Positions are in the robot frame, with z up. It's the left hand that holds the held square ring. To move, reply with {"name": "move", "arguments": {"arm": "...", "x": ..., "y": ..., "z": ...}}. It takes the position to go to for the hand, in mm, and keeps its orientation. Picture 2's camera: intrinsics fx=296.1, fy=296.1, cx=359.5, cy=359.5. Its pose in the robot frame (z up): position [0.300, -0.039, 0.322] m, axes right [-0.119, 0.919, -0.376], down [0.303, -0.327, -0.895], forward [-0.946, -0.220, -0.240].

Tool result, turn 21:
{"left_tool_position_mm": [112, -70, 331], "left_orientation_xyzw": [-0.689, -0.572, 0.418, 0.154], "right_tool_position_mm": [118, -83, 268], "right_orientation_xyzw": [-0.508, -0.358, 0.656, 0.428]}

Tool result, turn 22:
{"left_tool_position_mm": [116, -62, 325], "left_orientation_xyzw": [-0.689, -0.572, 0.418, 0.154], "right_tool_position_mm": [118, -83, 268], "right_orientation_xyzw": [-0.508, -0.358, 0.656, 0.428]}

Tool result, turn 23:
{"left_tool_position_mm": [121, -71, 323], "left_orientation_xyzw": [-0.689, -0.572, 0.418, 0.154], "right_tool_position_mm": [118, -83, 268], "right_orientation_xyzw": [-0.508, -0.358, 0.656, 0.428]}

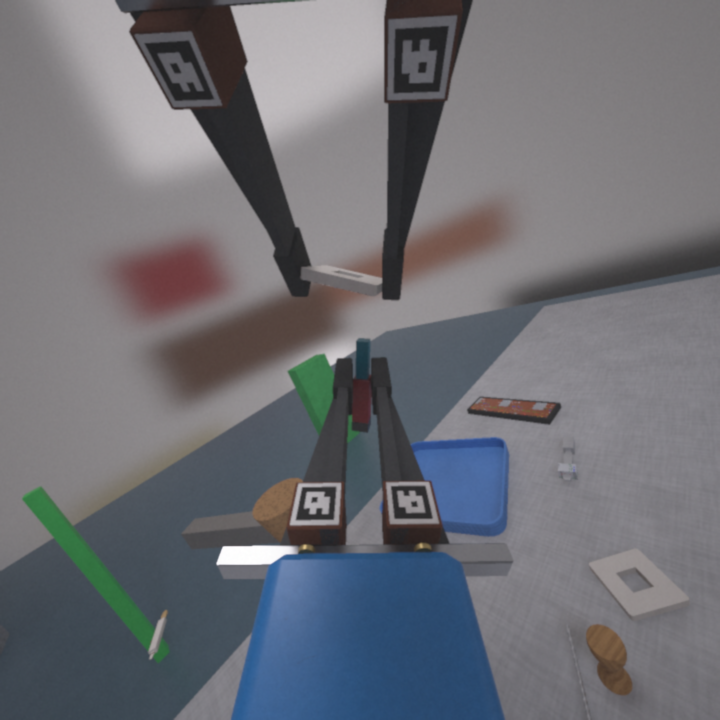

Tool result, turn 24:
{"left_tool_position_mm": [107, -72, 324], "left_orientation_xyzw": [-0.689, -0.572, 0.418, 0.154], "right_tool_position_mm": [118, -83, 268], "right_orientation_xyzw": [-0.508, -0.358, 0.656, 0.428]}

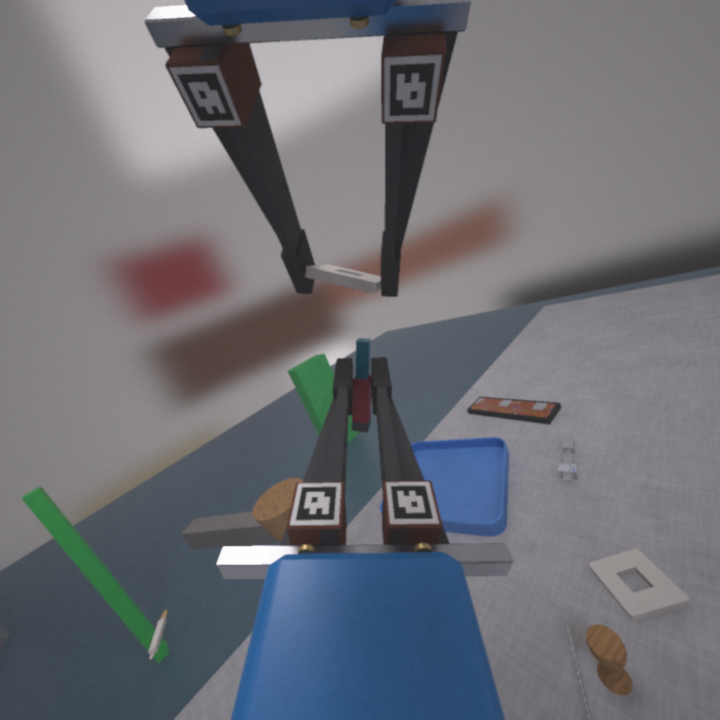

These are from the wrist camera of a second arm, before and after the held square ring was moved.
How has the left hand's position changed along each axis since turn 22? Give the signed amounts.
[-9, -10, -1]
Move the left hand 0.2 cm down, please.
{"name": "move", "arguments": {"arm": "left", "x": 107, "y": -72, "z": 322}}
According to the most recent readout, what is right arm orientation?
[-0.508, -0.358, 0.656, 0.428]
